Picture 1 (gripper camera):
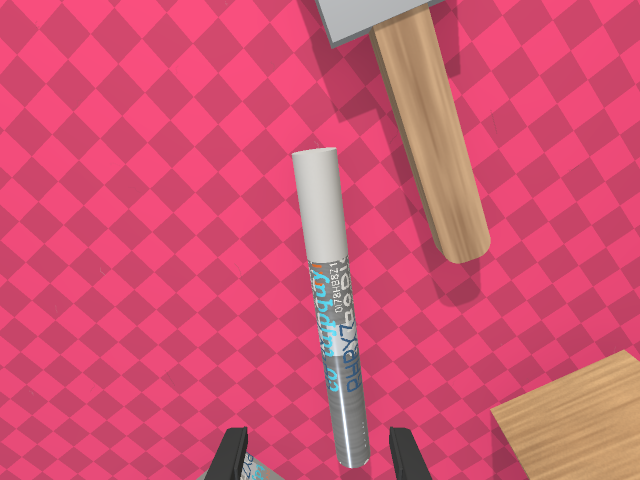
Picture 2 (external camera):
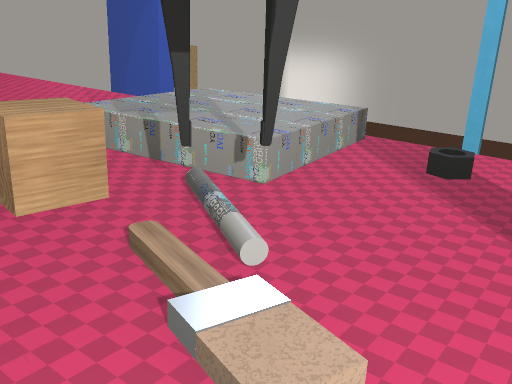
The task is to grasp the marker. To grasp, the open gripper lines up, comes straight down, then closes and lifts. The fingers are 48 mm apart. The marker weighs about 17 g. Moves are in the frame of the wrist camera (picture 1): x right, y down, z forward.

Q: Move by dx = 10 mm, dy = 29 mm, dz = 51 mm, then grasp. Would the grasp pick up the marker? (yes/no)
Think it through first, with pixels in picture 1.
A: Open fingertips: [289, 442] and [391, 442]
Their height above the table: 6 mm
Way in: clear.
The fingers overlap it by 10 mm from their tips.
Width at the pads: 16 mm
Once gripped, the pads press on it head-on.
Weight: about 17 g
Center of mass: [336, 321], 66 mm horizontally from the middle of where it's gripped
The pads can hold that.
Answer: yes
